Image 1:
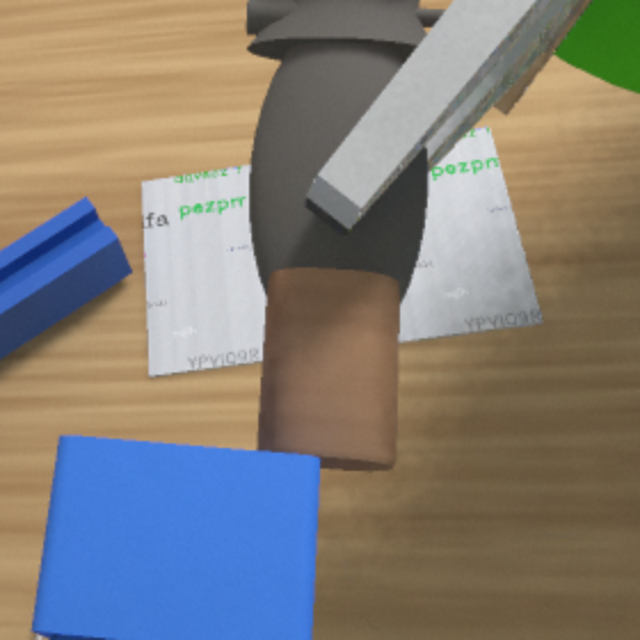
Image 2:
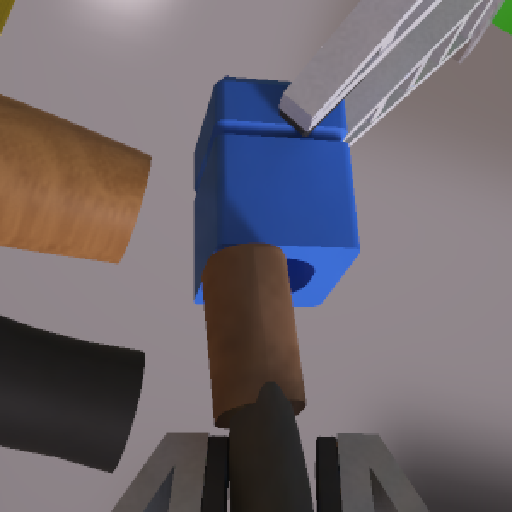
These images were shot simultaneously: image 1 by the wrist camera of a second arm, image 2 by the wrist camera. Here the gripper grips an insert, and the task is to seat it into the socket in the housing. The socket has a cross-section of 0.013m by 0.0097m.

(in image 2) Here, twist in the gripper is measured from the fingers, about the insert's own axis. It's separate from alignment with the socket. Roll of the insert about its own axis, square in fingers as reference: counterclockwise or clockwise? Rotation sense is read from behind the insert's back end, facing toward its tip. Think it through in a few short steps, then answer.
Across its tip, its midline runs from (205, 265) to (279, 261)
Square in the fingers, that would run from (204, 268) to (280, 258)
So it's rolled about 12° clockwise
Final answer: Clockwise
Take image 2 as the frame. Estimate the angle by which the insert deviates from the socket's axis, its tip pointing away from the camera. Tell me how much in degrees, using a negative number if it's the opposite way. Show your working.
Tip at (242, 263)
20 mm back along its center line: (264, 453)
If it were straight, that would be at (248, 454)
The difference has a component of 0.8 px farther from the camera
At about 1.98 px/mm, that's 0.8 / 1.98 = 0.4 mm
Its back end leans asin(0.4 / 20) = 1° that way, so its tip points closer to the camera
Final answer: -1
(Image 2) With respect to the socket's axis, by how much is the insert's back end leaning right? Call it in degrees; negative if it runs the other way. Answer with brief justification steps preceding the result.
Tip at (242, 263)
20 mm back along its center line: (264, 453)
If it were straight, that would be at (248, 454)
The difference has a component of 15.9 px right
At about 10.05 px/mm, that's 15.9 / 10.05 = 1.6 mm
Its back end leans asin(1.6 / 20) = 5° that way, so its tip points left
Final answer: 5
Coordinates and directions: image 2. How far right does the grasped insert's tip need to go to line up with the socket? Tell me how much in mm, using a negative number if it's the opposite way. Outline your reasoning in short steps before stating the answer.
Tip at (242, 263), socket at (273, 278)
Gap along the axis ≈ 2.5 mm
Pushed straight in, it lands at (242, 242)
Its miss has a component of 29.4 px left
Scale that way ≈ 8.43 px/mm
Offset = 29.4 / 8.43 = 3.5 mm
Final answer: 3.5
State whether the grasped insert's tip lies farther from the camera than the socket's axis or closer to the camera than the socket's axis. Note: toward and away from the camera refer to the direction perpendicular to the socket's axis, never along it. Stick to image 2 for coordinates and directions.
Closer
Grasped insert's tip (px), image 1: (325, 463)
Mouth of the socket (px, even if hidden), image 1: (195, 467)
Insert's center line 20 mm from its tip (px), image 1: (335, 243)
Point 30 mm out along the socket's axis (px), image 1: (225, 145)
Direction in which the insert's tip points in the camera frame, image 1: [-0.09, 0.93, -0.36]
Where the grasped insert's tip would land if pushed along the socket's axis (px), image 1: (324, 492)
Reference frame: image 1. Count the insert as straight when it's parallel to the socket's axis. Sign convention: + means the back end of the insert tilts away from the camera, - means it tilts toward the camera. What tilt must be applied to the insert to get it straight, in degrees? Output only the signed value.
+5
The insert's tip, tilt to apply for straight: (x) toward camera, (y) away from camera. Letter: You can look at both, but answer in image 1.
x
